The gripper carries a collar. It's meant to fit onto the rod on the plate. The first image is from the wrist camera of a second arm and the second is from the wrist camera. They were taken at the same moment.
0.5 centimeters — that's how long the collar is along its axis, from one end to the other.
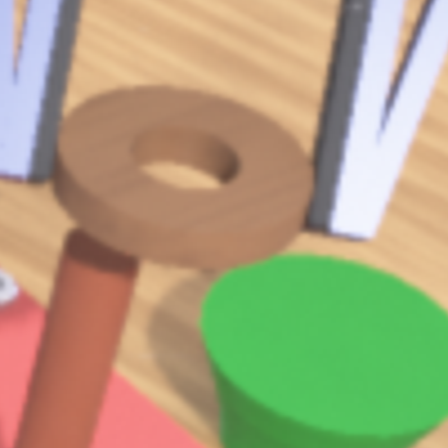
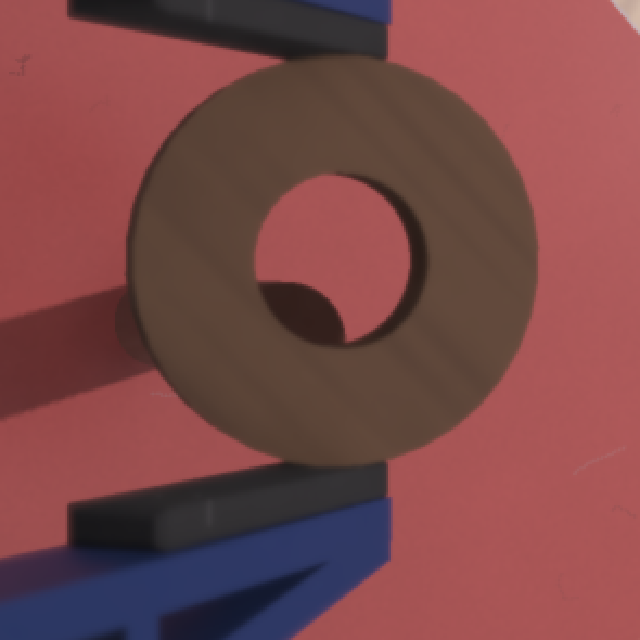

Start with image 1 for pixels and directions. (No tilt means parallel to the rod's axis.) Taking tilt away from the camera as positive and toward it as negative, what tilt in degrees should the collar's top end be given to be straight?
-2°

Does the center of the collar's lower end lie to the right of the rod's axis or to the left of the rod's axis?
right

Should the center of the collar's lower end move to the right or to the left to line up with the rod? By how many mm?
6 mm left

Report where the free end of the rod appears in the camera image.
(103, 247)

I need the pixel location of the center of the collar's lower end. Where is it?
(176, 195)

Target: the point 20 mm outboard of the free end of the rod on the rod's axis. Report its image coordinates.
(144, 90)

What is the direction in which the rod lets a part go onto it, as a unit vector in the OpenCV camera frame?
[-0.10, 0.71, 0.70]

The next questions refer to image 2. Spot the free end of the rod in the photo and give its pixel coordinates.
(286, 342)

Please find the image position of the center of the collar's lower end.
(327, 259)

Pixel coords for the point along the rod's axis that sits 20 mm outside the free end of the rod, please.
(365, 355)

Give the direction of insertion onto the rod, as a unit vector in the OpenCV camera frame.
[-0.36, 0.00, 0.93]

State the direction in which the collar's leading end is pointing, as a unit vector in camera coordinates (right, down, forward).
[-0.32, -0.02, 0.95]

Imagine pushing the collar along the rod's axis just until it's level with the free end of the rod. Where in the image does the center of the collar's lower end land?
(295, 259)

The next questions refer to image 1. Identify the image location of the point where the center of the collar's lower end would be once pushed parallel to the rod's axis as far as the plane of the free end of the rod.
(158, 261)

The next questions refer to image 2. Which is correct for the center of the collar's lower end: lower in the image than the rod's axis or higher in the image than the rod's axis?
higher

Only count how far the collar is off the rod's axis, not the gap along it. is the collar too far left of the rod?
no
